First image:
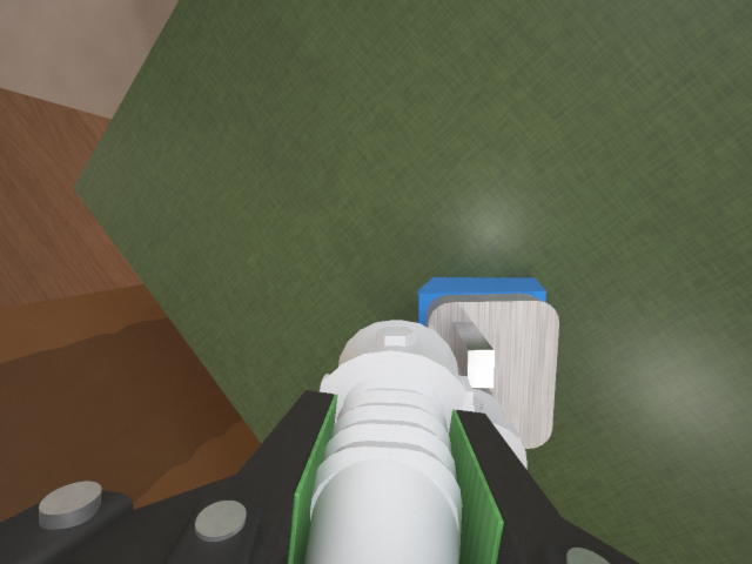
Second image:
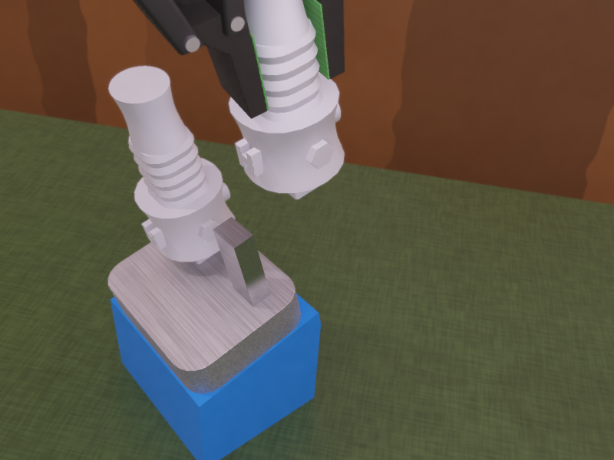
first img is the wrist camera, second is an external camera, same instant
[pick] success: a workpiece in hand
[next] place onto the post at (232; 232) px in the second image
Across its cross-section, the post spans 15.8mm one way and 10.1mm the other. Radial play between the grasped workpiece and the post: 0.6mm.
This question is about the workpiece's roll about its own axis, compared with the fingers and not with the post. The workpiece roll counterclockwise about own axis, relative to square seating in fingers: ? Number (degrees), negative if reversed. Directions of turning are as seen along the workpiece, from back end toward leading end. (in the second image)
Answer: 7
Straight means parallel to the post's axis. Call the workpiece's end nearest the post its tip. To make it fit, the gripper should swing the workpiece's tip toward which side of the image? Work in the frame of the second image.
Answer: Right
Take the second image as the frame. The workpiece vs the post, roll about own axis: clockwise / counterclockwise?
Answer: Clockwise
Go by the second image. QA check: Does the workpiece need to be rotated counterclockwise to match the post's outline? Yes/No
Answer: Yes
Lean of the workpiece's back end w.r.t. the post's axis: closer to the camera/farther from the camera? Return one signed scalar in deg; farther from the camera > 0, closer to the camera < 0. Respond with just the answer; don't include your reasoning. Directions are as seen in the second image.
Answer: -1
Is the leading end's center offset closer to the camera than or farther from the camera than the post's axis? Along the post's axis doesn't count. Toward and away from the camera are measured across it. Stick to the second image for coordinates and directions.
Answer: Farther
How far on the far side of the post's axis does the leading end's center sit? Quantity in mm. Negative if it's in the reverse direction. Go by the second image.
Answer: 9.6
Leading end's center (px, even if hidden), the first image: (398, 368)
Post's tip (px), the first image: (480, 369)
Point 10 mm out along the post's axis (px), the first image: (487, 380)
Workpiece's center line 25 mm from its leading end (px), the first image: (395, 402)
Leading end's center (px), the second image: (296, 176)
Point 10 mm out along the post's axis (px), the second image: (227, 215)
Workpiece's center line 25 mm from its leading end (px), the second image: (288, 129)
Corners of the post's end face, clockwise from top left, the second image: (212, 229), (231, 216), (253, 235), (233, 248)
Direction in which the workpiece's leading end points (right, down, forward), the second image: [0.10, 0.68, 0.72]
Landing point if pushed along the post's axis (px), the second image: (300, 198)
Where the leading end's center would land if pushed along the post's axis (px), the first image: (398, 355)
